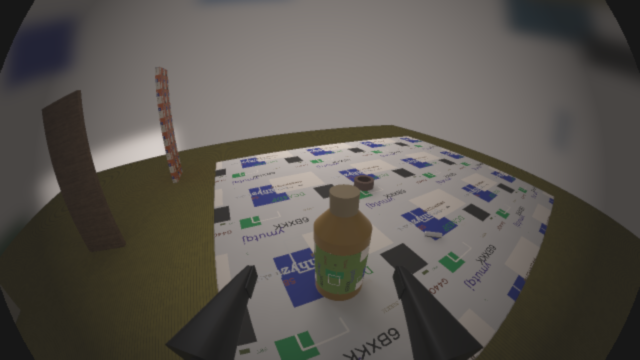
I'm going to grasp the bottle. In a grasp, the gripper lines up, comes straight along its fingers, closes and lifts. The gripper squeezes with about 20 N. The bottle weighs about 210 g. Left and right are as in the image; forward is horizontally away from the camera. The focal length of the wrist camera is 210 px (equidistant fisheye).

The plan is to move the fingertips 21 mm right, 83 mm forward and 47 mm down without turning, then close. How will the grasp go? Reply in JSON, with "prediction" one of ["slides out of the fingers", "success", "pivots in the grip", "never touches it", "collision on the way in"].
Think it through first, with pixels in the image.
Open fingertips: (302, 240) and (382, 239)
Their height above the table: 74 mm
Way in: clear.
The fingers overlap it by 27 mm from their tips.
Width at the pads: 58 mm
Once gripped, the pads press on it about 5° from head-on.
Weight: about 210 g
Center of mass: (341, 252)
The pads can hold that.
Answer: {"prediction": "success"}

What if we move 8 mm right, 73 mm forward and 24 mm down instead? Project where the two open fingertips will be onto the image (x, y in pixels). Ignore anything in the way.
(287, 229) and (375, 229)

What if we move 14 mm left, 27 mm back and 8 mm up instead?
(218, 295) and (384, 303)

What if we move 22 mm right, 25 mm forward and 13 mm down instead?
(296, 257) and (408, 254)

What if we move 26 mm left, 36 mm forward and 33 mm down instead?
(244, 262) and (344, 266)
